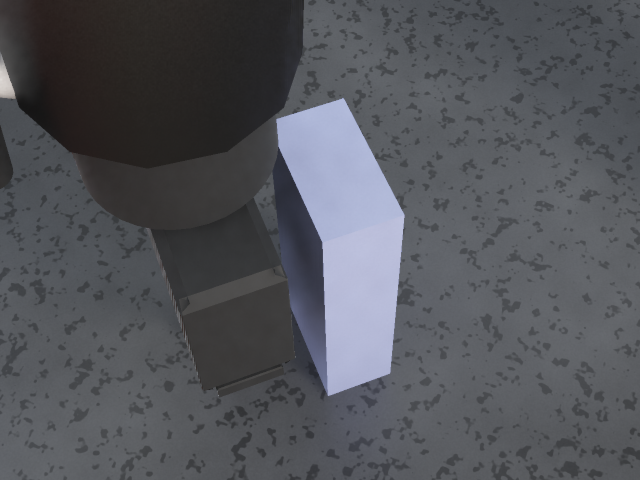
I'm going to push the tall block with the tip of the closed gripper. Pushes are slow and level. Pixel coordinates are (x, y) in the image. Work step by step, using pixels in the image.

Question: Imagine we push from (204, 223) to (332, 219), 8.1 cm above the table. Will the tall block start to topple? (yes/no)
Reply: Center of mass: (335, 260)
The push is 8.1 cm up, and the edge of the base is 1.4 cm past the center of mass.
Tipping takes table friction over about 0.2, and most tables have more.
Answer: yes
